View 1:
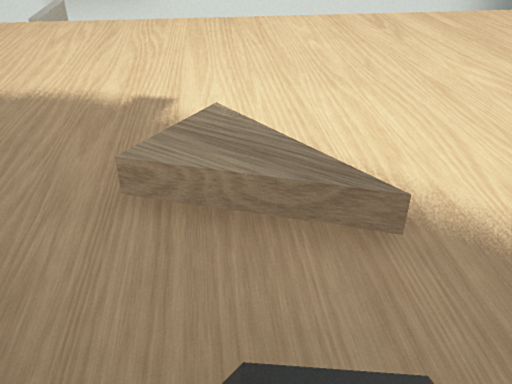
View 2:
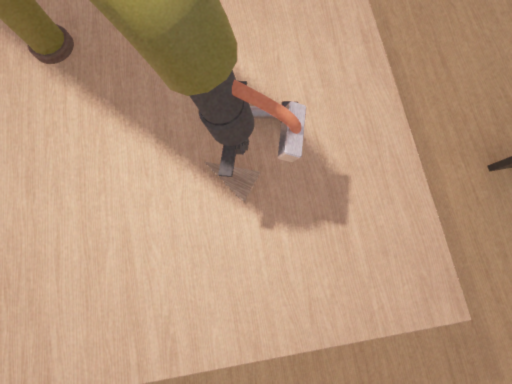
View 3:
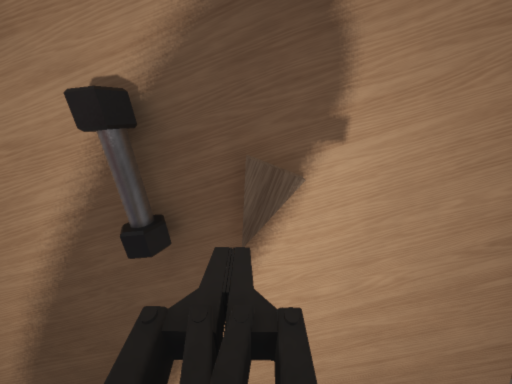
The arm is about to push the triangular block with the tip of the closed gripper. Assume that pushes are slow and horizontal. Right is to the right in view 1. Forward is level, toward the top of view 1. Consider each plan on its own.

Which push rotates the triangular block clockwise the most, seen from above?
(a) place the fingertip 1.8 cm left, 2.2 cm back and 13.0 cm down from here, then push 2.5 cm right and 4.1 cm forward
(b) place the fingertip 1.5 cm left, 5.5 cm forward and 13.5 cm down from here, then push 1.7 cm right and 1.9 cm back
(a)

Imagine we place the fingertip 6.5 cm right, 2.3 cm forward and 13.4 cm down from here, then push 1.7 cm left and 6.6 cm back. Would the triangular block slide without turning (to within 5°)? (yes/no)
no

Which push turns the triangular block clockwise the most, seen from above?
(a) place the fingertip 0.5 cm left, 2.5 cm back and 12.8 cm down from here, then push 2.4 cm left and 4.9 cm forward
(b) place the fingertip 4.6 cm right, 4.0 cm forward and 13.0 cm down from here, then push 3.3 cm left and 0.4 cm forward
(a)

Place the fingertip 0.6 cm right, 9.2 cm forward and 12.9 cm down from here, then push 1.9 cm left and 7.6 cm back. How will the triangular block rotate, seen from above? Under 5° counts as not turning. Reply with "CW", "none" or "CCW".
CCW

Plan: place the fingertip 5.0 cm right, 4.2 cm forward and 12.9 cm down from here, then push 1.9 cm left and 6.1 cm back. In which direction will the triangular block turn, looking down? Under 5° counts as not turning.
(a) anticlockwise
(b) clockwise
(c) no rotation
b

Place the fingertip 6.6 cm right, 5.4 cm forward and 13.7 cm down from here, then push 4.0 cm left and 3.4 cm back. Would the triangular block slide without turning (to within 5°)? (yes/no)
yes

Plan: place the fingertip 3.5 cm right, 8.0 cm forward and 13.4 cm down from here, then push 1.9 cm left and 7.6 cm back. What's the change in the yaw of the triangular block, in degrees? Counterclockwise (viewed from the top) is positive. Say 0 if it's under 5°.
36

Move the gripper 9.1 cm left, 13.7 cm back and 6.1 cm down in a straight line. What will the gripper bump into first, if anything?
Nothing

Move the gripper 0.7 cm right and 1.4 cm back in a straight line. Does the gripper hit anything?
No.

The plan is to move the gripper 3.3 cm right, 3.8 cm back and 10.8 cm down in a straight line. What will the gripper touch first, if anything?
Nothing

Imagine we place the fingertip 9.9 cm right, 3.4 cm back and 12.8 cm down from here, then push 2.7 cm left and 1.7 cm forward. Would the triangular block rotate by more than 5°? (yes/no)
no

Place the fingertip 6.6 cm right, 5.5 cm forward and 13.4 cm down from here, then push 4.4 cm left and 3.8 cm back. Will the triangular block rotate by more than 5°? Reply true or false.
false
